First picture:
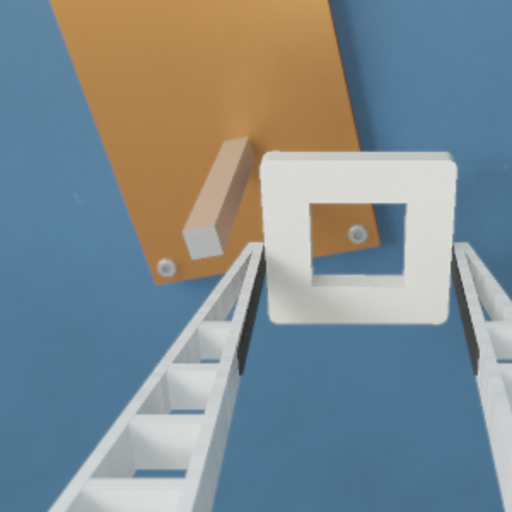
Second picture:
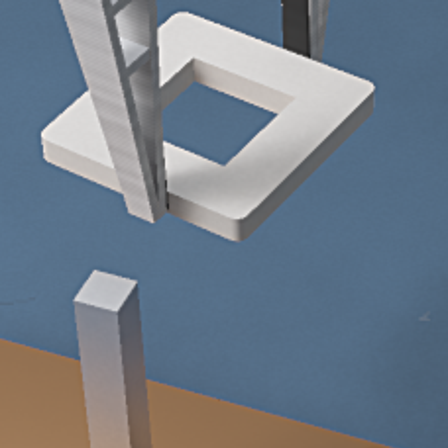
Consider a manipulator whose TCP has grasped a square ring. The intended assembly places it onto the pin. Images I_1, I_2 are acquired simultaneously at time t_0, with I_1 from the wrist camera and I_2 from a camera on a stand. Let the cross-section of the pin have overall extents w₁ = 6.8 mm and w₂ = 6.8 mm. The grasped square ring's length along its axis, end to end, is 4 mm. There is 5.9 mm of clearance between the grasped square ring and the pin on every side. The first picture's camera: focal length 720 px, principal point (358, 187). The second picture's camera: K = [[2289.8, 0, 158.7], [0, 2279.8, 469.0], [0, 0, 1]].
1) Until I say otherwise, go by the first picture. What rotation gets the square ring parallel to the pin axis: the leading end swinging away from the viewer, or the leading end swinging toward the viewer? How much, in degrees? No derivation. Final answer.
0°
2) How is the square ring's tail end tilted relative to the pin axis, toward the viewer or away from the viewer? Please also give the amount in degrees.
0°
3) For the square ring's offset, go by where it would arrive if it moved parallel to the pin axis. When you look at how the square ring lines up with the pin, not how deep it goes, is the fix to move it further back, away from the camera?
Yes
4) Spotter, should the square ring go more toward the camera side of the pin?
No
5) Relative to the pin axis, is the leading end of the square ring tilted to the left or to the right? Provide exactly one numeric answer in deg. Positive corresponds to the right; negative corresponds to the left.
0
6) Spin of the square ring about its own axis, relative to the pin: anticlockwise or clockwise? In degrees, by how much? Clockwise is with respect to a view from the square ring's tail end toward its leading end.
clockwise, 11°
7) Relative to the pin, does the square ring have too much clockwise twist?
Yes.
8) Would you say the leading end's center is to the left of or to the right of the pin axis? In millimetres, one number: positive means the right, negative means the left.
30.6
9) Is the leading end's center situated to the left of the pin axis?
no
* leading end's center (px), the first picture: (358, 235)
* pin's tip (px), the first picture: (203, 243)
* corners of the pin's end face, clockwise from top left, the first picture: (182, 231), (214, 225), (223, 254), (192, 259)
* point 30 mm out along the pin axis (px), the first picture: (168, 329)
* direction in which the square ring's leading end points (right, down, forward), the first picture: [0.00, -0.42, 0.91]
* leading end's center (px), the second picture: (209, 134)
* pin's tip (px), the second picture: (105, 290)
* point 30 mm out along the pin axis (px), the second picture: (88, 124)
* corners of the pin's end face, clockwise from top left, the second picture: (94, 270), (137, 281), (117, 311), (73, 300)
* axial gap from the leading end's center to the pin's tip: 4.6 mm
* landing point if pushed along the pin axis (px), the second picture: (211, 158)
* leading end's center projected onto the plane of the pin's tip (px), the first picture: (358, 224)
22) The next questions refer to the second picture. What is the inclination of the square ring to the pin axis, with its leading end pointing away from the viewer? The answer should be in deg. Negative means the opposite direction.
0
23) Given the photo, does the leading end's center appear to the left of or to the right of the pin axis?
right
